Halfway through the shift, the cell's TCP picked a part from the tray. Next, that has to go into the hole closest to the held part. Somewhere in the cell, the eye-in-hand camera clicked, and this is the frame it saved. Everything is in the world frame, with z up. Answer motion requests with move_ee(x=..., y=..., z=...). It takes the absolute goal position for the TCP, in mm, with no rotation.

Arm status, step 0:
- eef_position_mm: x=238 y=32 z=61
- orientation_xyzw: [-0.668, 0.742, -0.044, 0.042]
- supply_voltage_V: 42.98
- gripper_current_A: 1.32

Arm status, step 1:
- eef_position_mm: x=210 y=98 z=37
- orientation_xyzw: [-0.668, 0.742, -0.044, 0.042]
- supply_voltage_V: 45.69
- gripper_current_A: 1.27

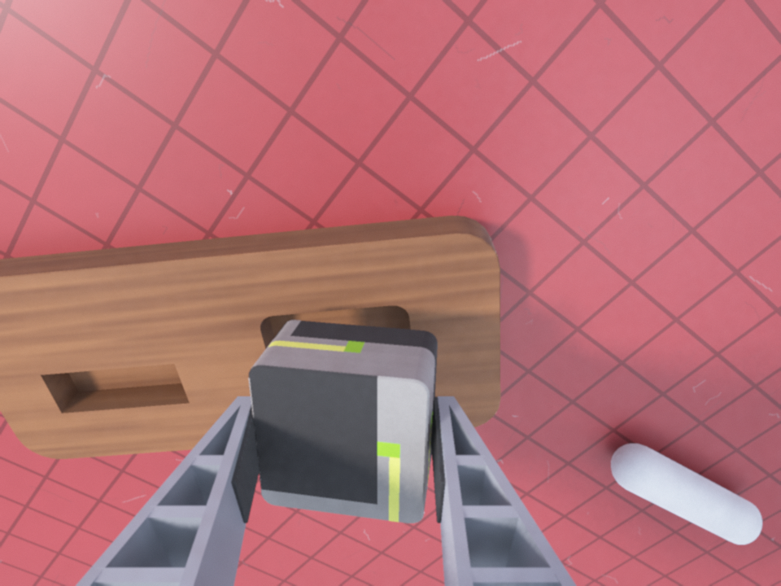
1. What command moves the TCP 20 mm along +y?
move_ee(x=210, y=118, z=37)
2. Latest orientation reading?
[-0.668, 0.742, -0.044, 0.042]
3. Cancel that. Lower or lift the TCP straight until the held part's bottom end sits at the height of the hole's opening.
move_ee(x=210, y=98, z=23)
